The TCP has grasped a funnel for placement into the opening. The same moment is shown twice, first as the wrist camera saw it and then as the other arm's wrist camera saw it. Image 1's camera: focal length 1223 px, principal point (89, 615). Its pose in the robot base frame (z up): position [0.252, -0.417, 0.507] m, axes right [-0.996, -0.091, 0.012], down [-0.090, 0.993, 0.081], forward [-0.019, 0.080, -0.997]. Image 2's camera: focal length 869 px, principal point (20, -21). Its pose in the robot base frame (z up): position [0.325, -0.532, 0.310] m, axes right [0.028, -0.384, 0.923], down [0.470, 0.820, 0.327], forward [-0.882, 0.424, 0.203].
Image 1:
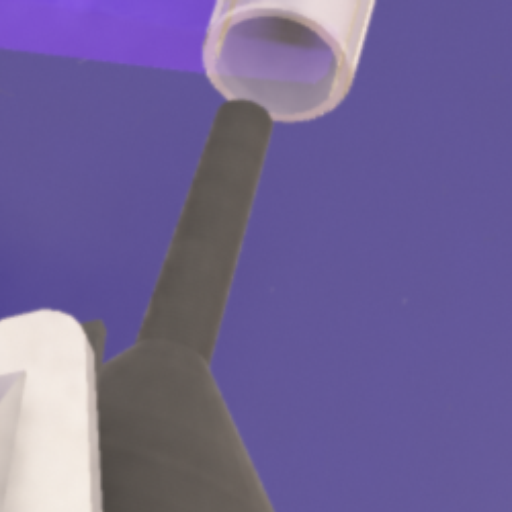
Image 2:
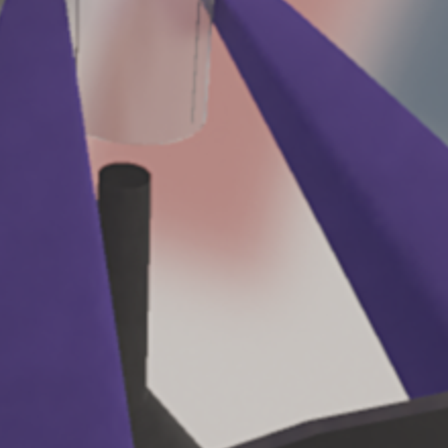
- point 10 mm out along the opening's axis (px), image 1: (256, 132)
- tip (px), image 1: (244, 120)
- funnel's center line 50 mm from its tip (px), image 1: (132, 482)
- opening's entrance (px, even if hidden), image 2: (133, 114)
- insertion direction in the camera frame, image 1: [0.28, -0.91, 0.30]
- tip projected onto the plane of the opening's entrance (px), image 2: (126, 120)
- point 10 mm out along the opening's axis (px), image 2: (131, 181)

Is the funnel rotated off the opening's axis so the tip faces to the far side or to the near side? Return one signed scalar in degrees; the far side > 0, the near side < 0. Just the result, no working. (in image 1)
0
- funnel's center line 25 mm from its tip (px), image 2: (118, 334)

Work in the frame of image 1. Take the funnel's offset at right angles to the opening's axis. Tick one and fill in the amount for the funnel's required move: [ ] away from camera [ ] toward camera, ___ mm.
Toward camera, 1.2 mm

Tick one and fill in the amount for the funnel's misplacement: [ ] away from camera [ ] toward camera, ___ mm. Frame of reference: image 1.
Away from camera, 1.2 mm
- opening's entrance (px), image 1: (275, 67)
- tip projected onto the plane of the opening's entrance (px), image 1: (259, 70)
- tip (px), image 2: (124, 174)
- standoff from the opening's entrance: 0.0079 m

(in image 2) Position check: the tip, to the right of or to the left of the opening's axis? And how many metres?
left, 0.0009 m
